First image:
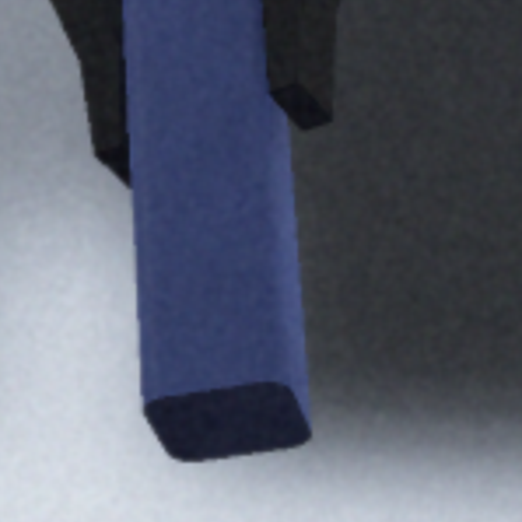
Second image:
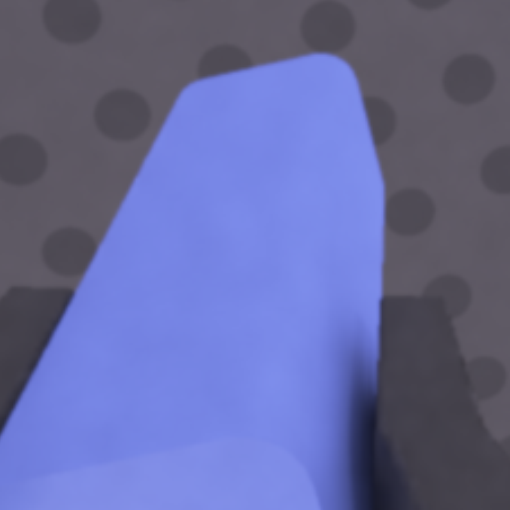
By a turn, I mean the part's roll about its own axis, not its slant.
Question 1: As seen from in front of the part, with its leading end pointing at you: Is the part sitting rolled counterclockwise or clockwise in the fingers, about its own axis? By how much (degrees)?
clockwise, 15 deg
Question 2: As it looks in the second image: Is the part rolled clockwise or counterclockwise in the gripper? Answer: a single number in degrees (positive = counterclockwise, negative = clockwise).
15
